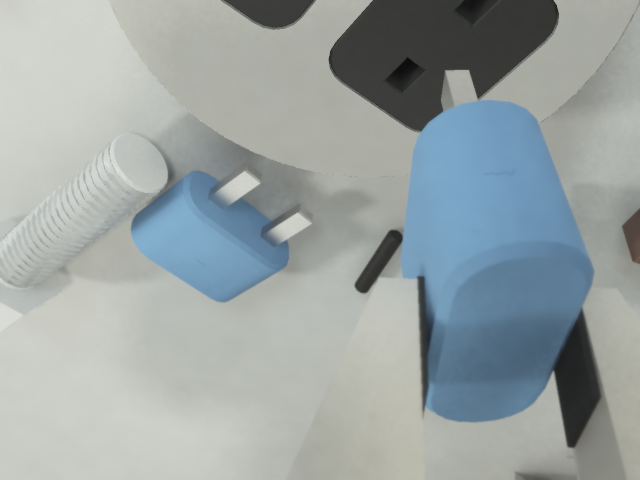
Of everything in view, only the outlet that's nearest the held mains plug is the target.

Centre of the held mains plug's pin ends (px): [446, 132]
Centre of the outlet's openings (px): [439, 42]
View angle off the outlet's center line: 32°
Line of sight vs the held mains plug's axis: 42°
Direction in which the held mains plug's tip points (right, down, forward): [-0.04, -0.75, 0.66]
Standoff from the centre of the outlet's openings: 30.9 mm
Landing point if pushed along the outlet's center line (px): [439, 42]
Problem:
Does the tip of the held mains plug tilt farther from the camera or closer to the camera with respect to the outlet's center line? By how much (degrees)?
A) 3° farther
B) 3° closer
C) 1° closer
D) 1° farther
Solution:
B
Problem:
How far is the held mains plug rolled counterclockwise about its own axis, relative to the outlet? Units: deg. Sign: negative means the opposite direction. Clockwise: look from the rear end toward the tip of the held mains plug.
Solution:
37
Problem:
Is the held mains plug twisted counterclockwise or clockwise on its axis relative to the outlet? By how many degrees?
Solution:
37° counterclockwise
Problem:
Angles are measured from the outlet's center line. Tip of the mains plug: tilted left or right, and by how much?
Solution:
Left by 6°
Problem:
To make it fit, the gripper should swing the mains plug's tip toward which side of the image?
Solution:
Right
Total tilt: 7°
